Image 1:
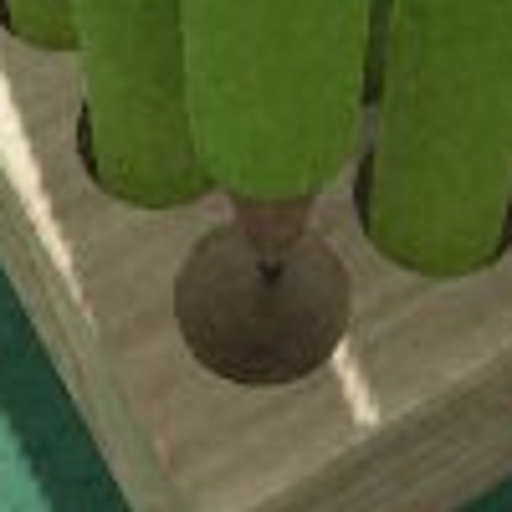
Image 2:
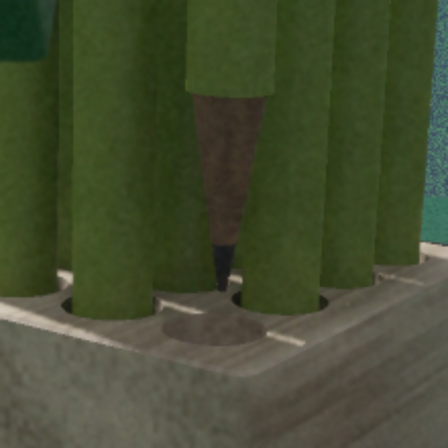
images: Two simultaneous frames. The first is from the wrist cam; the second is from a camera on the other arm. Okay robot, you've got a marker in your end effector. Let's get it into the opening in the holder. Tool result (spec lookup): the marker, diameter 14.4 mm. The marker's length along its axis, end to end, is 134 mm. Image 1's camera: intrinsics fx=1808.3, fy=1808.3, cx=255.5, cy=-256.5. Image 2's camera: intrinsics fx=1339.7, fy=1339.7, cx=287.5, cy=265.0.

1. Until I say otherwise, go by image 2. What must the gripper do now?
It's lined up and straight, so slide it straight in.
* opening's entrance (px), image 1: (262, 298)
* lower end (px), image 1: (271, 279)
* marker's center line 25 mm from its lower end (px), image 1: (272, 167)
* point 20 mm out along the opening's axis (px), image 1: (263, 215)
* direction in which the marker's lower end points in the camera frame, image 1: [0.00, 0.63, 0.78]
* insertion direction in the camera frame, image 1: [0.00, 0.63, 0.78]
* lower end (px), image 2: (222, 290)
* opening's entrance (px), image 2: (214, 328)
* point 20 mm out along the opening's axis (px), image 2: (218, 215)
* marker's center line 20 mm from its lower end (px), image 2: (226, 175)
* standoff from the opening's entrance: 7.0 mm
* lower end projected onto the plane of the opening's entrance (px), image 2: (220, 329)
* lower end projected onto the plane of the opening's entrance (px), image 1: (270, 306)
